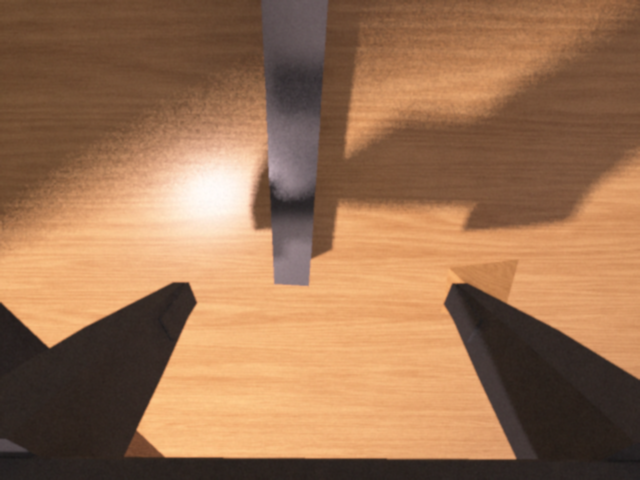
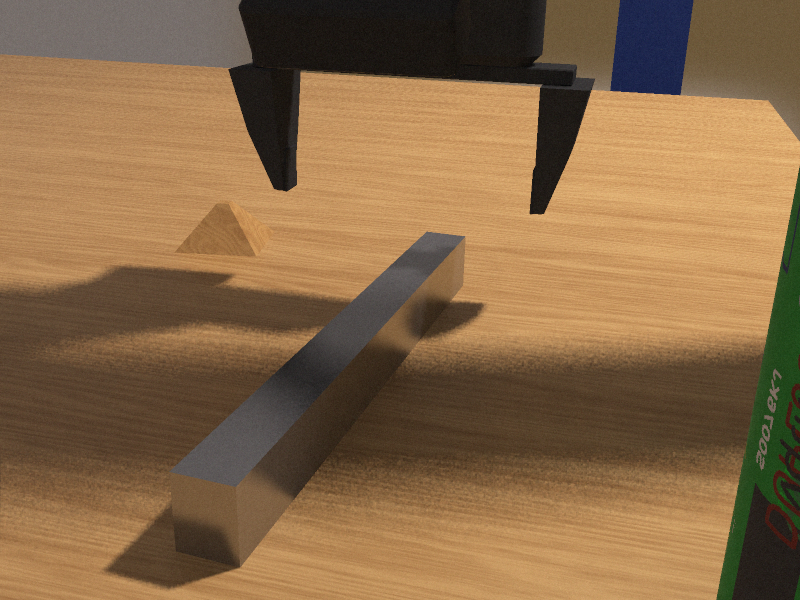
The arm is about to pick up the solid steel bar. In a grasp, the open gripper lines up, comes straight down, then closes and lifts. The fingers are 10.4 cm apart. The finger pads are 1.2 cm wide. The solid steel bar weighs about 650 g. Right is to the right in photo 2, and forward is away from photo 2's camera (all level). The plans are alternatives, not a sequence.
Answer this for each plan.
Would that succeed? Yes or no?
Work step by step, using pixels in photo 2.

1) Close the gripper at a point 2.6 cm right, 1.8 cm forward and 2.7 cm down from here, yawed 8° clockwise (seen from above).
Open fingertips: (360, 232) and (578, 265)
Their height above the table: 1.3 cm
Way in: clear.
Between the pads: nothing. They close 0.6 cm to the side of it.
Answer: No

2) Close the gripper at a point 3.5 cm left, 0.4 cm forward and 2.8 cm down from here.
Open fingertips: (217, 244) and (442, 268)
Their height above the table: 1.3 cm
Way in: a finger hits the solid steel bar at (443, 251).
Answer: No
